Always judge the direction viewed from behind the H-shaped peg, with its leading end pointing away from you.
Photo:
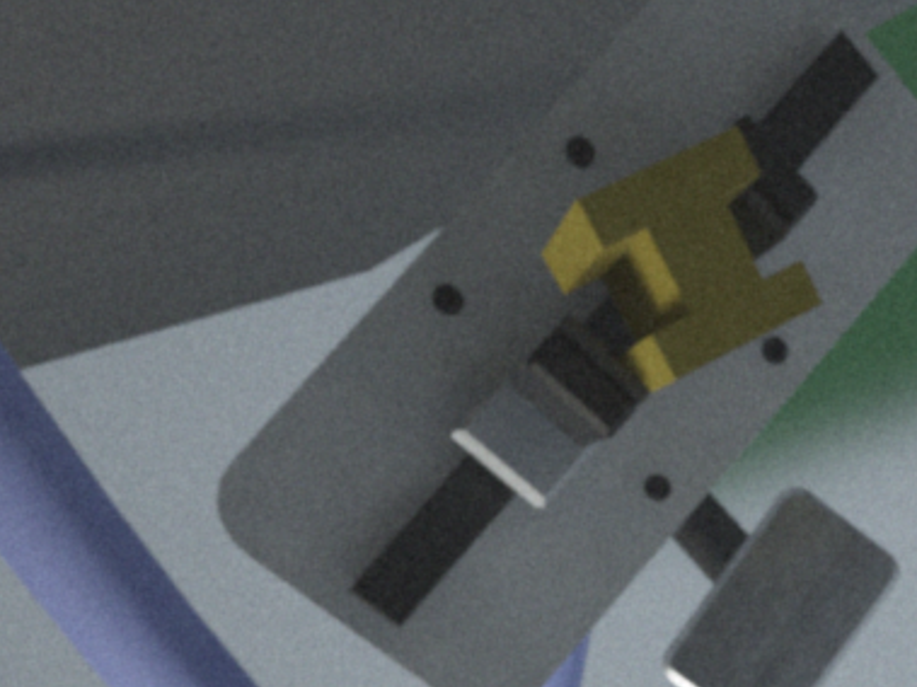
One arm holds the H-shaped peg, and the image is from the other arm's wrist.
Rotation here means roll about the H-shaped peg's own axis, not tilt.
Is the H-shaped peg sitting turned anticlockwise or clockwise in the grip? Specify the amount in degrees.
20 degrees anticlockwise
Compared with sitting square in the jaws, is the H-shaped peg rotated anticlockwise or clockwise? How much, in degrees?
20 degrees anticlockwise
